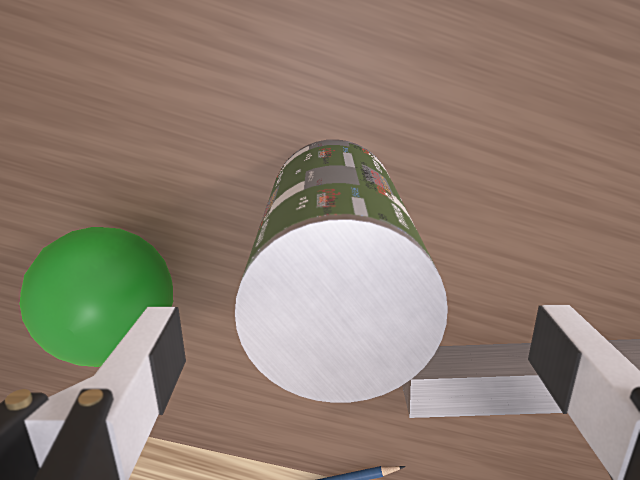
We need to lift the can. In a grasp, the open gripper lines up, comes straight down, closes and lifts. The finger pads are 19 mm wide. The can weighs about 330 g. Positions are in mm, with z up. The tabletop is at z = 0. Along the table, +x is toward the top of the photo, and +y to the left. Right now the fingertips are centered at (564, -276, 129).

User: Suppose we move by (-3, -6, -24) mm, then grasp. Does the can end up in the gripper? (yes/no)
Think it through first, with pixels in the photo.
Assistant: Open fingertips: (219, 303) and (519, 302)
Their height above the table: 106 mm
Way in: clear.
The fingers overlap it by 16 mm from their tips.
Width at the pads: 67 mm
Once gripped, the pads press on it head-on.
Weight: about 330 g
Center of mass: (335, 242), 4 mm horizontally from the middle of where it's gripped
The pads can hold that.
Answer: yes

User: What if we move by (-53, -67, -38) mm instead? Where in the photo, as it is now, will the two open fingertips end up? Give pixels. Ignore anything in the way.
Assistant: (382, 390) and (633, 389)
